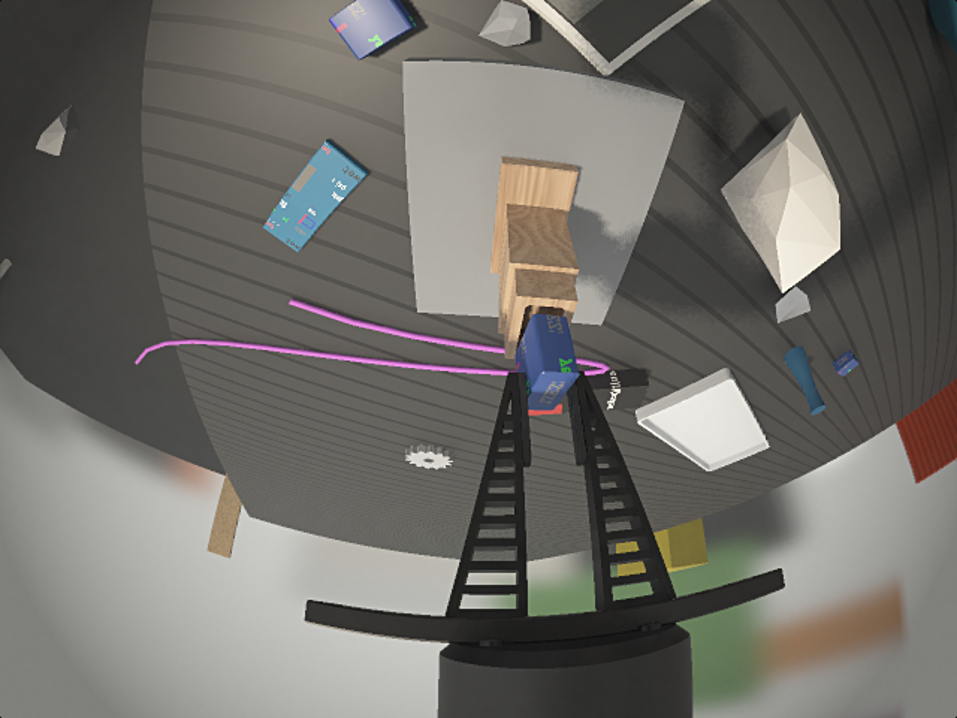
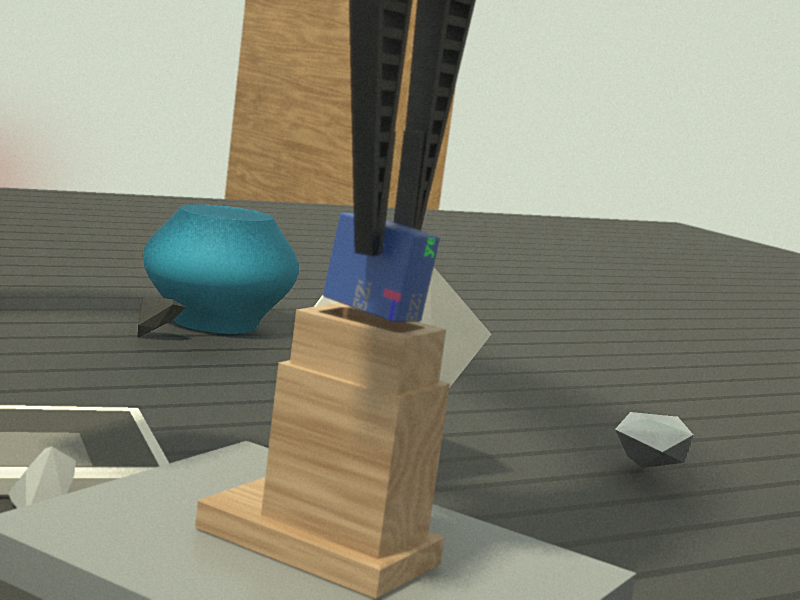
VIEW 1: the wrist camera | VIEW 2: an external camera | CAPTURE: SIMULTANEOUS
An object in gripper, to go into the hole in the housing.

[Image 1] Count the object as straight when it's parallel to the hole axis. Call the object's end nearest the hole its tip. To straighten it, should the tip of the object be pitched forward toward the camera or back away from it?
The tip should be pitched back away from the camera.
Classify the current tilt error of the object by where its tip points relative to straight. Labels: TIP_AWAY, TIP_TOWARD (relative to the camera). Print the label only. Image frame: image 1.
TIP_TOWARD
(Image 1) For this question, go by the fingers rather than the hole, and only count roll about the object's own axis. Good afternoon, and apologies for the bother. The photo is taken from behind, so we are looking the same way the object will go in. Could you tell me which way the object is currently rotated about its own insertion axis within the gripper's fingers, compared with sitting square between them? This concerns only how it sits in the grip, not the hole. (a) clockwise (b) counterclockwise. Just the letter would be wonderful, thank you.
a
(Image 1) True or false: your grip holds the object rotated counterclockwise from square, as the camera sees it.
False
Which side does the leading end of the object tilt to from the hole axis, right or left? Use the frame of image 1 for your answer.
Left
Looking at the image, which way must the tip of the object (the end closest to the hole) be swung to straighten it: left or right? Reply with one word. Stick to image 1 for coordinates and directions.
right
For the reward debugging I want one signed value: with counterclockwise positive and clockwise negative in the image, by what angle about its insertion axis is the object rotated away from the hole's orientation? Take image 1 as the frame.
-6°
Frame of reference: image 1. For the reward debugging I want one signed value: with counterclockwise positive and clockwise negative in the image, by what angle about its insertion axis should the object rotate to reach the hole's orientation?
6°
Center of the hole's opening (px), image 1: (538,332)
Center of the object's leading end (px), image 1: (539,337)
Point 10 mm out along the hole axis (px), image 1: (540,355)
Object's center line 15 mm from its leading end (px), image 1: (545,375)
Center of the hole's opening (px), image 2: (371,319)
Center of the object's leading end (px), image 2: (371,309)
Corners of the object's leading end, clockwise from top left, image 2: (320,296), (349,296), (423,322), (394,322)
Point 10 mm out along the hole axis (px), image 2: (376,279)
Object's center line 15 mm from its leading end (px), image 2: (384,249)
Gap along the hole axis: 3 mm
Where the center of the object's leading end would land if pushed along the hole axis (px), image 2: (370,319)
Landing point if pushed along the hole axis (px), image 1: (539,331)
